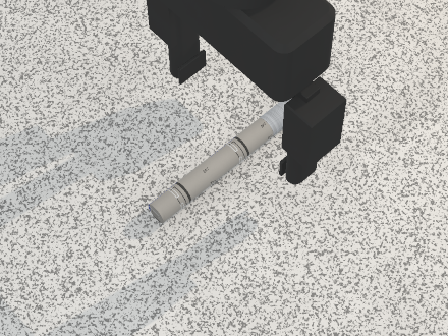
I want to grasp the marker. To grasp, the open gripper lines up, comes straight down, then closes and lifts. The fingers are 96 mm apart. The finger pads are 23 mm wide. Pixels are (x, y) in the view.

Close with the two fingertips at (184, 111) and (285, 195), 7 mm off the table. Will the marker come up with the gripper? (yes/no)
yes
